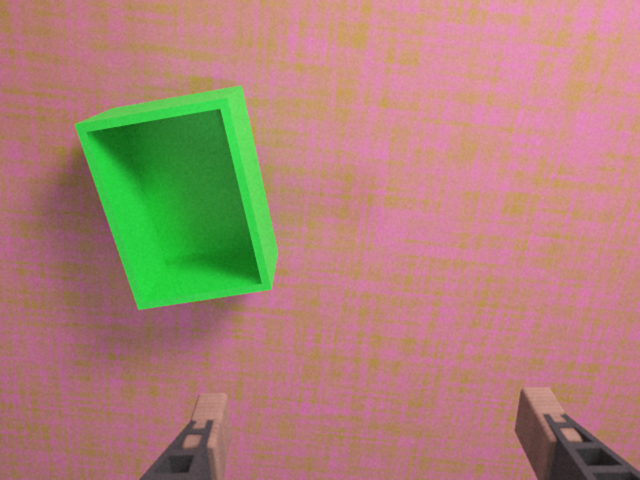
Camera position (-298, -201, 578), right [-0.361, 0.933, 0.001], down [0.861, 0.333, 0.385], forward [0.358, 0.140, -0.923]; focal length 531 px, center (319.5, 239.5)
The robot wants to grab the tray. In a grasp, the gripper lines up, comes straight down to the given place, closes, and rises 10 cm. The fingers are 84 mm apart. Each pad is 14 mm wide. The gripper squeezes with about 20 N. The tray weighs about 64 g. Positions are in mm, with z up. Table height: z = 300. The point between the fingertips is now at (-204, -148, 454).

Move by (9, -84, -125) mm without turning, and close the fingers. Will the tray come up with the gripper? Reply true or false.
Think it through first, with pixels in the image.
Open fingertips: (102, 206) and (271, 202)
Their height above the table: 29 mm
Way in: clear.
The fingers overlap it by 16 mm from their tips.
Width at the pads: 70 mm
Once gripped, the pads press on it about 10° from head-on.
Weight: about 64 g
Center of mass: (192, 194), 2 mm horizontally from the middle of where it's gripped
The pads can hold that.
Answer: true
